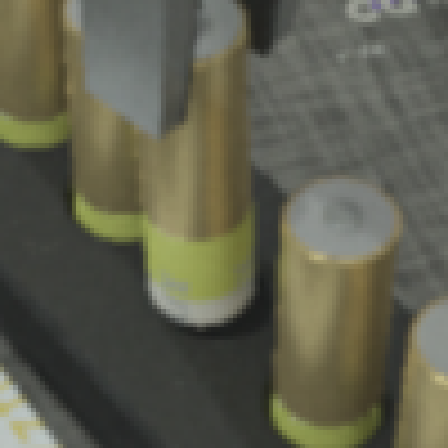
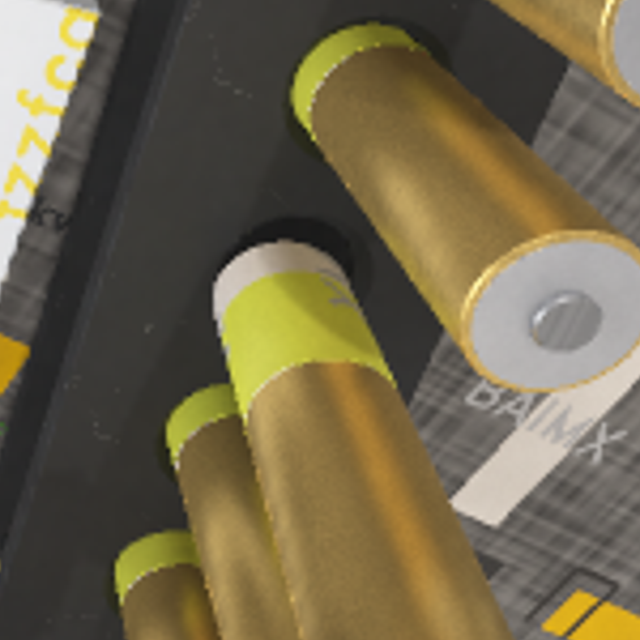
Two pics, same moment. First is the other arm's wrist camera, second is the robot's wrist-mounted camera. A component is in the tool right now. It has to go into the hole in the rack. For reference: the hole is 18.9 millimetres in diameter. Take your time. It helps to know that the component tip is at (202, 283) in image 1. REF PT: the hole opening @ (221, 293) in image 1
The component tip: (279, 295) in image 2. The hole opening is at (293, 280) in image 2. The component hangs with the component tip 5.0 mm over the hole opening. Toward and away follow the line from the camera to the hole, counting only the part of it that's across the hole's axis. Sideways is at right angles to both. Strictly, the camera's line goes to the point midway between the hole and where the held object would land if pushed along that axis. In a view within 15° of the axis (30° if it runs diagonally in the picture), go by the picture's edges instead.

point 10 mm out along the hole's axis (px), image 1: (222, 256)
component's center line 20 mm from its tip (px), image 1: (198, 211)
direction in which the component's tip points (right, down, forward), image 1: [-0.05, 0.63, 0.77]
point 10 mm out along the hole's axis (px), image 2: (317, 326)
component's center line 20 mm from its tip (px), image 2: (317, 401)
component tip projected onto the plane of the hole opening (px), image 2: (268, 273)
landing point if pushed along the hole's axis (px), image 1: (202, 301)
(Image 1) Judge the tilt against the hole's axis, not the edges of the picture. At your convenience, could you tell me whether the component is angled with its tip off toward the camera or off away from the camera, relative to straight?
Away
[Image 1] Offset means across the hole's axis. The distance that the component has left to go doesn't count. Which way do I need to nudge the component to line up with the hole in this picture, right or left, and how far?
Right, 3.5 mm
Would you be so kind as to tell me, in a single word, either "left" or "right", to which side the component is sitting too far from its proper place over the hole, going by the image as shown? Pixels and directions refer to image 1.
left
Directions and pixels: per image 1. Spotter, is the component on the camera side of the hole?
Yes
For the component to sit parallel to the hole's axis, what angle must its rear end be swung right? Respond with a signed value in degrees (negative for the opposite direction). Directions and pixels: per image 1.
2
